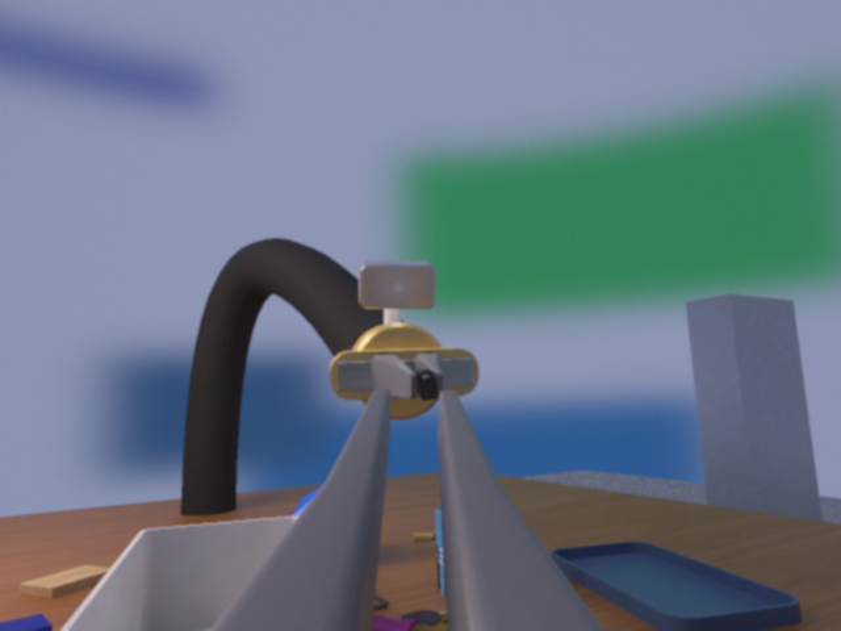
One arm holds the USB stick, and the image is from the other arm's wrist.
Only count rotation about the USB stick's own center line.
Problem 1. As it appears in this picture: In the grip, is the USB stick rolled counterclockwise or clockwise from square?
Counterclockwise
